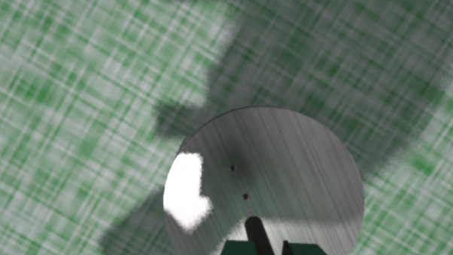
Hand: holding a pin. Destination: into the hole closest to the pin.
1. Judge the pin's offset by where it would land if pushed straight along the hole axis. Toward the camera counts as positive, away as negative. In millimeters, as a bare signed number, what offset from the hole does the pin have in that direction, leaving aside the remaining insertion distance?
-2
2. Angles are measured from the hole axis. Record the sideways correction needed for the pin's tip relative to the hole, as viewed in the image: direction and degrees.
Right, 2°
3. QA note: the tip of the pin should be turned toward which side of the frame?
Right
